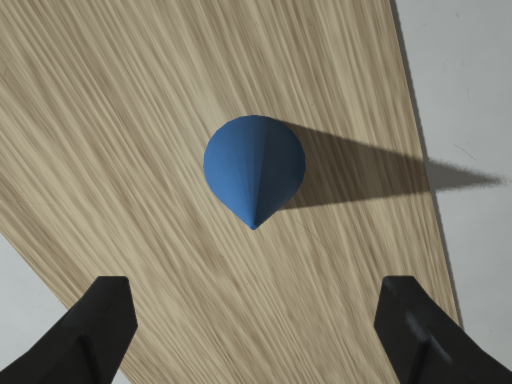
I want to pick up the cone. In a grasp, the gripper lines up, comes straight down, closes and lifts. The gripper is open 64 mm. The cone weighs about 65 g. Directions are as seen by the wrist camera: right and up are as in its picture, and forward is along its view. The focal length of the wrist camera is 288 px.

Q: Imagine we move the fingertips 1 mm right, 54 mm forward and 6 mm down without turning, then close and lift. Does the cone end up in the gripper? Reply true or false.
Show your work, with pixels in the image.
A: Open fingertips: (186, 269) and (328, 269)
Their height above the table: 56 mm
Way in: clear.
Between the pads: nothing. They close 16 mm to the side of it.
Answer: false

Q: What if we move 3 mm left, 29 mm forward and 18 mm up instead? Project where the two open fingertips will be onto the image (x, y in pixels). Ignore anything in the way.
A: (159, 222) and (336, 222)

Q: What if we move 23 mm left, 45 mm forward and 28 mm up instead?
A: (123, 194) and (276, 194)

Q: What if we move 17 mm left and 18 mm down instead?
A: (70, 370) and (312, 370)
